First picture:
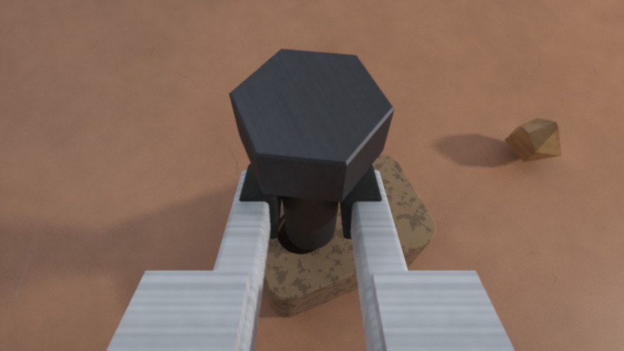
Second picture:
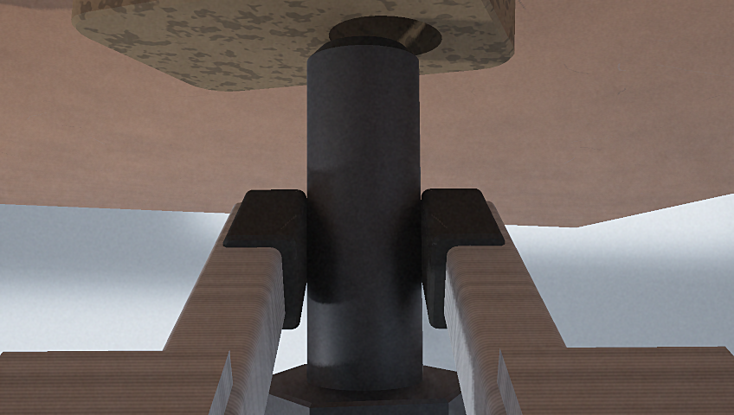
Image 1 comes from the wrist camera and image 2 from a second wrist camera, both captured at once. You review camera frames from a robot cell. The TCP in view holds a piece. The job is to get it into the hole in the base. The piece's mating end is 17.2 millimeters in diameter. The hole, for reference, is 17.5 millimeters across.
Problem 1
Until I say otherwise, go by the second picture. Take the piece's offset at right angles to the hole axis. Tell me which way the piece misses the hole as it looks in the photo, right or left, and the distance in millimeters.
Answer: Left, 3.4 millimeters
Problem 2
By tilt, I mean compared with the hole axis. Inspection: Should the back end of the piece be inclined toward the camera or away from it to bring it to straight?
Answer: The back end should be inclined 2° toward the camera.
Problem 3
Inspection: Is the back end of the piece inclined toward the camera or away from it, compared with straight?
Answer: The back end is inclined 2° away from the camera.
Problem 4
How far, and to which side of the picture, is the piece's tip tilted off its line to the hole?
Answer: 3° to the left
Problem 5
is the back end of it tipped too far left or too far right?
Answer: right
